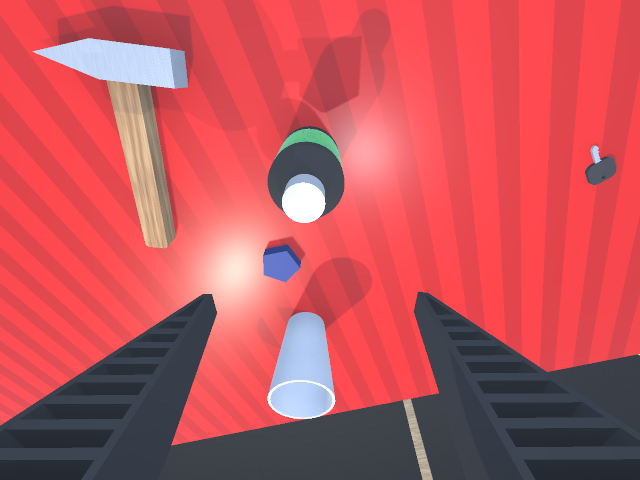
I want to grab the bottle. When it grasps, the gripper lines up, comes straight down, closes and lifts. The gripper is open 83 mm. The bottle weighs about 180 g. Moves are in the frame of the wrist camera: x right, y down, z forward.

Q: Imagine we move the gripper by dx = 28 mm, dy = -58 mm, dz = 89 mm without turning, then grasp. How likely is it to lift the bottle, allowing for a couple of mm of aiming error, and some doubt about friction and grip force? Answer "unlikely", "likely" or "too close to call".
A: unlikely

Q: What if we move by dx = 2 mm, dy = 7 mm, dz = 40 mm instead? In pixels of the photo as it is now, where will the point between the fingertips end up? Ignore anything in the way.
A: (318, 299)

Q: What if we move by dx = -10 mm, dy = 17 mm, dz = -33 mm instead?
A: (280, 383)
